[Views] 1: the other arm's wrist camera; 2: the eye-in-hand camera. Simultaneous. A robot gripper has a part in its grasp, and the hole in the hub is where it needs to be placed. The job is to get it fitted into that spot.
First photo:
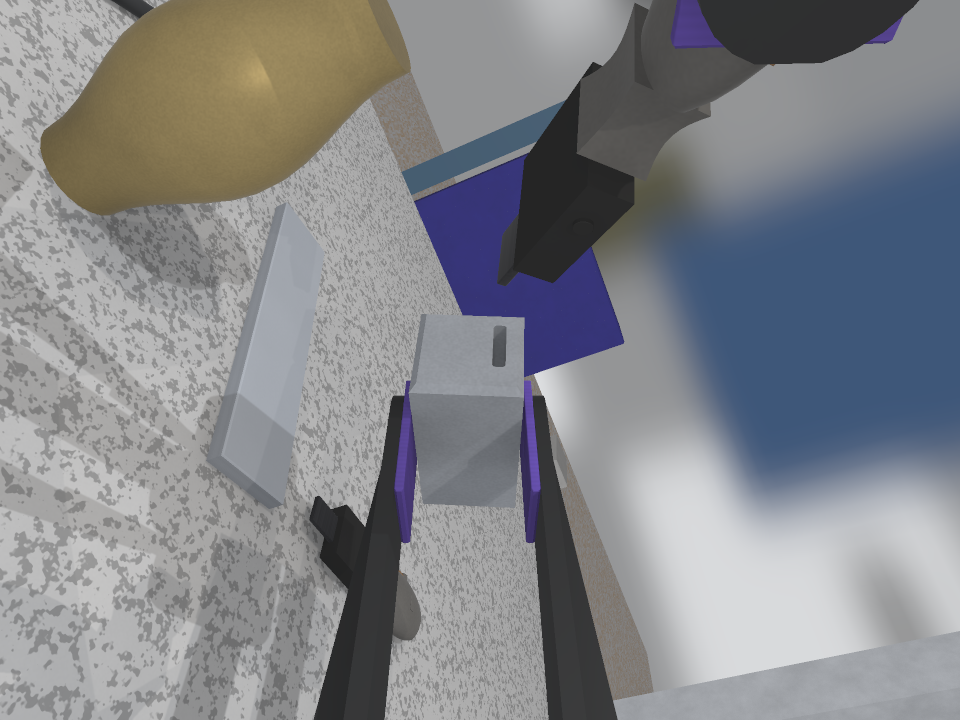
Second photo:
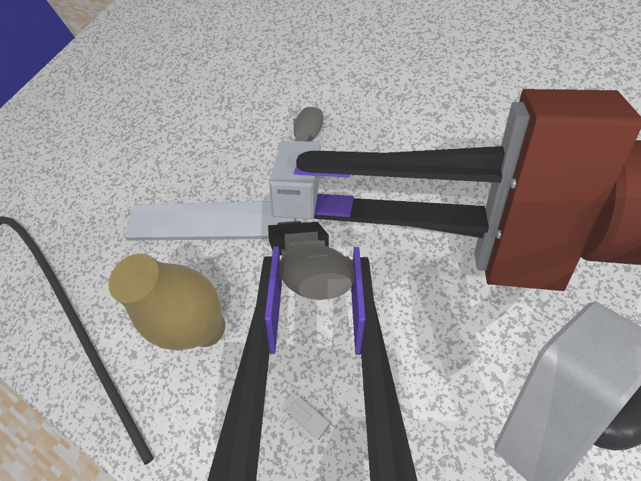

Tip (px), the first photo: (503,260)
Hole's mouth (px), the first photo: (499,345)
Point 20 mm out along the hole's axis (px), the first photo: (501,279)
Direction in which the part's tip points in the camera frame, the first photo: [-0.38, 0.37, 0.85]
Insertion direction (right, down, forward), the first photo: [0.00, 0.68, 0.74]
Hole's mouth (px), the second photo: (288,192)
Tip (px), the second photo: (288,223)
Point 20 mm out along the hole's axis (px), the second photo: (283,213)
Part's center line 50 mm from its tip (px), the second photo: (306,254)
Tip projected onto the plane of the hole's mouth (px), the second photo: (295,192)
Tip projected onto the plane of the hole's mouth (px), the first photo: (500,358)

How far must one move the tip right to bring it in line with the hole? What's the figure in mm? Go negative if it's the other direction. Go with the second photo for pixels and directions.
-3.9

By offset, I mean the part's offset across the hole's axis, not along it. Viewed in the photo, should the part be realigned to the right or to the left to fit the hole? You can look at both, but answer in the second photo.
Left

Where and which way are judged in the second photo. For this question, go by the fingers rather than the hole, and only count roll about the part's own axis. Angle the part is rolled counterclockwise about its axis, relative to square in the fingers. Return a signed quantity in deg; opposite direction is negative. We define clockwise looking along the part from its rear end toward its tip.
2

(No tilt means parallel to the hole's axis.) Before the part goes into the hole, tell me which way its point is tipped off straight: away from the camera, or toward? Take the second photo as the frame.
Away

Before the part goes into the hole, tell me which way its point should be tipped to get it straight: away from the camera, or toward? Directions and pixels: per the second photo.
Toward

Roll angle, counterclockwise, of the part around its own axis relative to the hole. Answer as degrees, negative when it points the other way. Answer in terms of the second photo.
0

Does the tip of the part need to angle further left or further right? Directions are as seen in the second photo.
Further right

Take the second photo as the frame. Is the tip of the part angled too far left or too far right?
Too far left

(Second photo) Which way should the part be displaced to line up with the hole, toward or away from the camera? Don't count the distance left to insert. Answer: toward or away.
away

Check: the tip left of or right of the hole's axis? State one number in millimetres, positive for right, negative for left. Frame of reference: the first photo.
0.3
